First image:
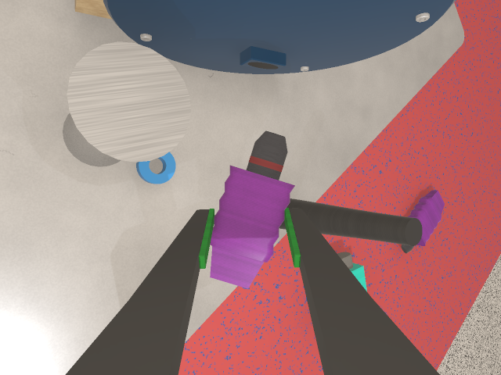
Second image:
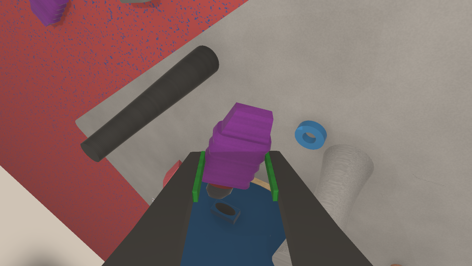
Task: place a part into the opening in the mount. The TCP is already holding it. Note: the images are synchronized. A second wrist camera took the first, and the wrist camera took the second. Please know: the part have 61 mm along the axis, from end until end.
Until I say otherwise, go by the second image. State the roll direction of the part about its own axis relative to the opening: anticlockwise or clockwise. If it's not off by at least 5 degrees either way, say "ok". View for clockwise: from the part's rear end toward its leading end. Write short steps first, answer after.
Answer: Across its leading end, its midline runs from [208, 195] to [222, 197]
Matched to the opening, that would run from [209, 192] to [221, 200]
So it's rolled about 30° anticlockwise
So: anticlockwise
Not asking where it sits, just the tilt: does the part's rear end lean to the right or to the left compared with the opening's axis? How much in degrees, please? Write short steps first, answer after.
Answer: Leading end at [215, 196]
50 mm back along its center line: [245, 130]
If it were straight, that would be at [209, 128]
The difference has a component of 36.4 px to the right
At about 2.35 px/mm, that's 36.4 / 2.35 = 15.5 mm
Its rear end leans asin(15.5 / 50) = 18° that way, so its leading end points to the left
So: right, 18 degrees
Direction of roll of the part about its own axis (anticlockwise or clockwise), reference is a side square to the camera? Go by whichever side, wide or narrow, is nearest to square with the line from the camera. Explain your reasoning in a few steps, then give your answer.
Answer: Across its leading end, its midline runs from [208, 195] to [222, 197]
Square to the camera, that would run from [209, 193] to [222, 199]
So it's rolled about 18° anticlockwise
So: anticlockwise
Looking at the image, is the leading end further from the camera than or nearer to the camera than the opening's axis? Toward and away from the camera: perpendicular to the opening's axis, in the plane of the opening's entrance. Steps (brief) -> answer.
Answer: The second image: leading end at [215, 196], opening at [225, 208]
The first image: leading end at [275, 134], opening at [263, 65]
Let g be the gap along the axis, d the offset away from the second image's camera, and s the offset to the right in the second image
s ≈ -4.9 mm
In the second image it looks 7.0 mm out along the axis: 0.52 g + 0.85 d + 0.02 s = 7.0
In the first image it looks 25.3 mm out along the axis: 0.95 g + 0.31 d + 0.01 s = 25.3
Solving: g = 29.9 mm, d = -10.0 mm
So: nearer
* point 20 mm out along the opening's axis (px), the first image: [263, 113]
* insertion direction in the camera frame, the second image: [0.01, 0.72, 0.70]
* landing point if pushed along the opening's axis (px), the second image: [218, 223]
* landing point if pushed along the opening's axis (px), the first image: [274, 57]
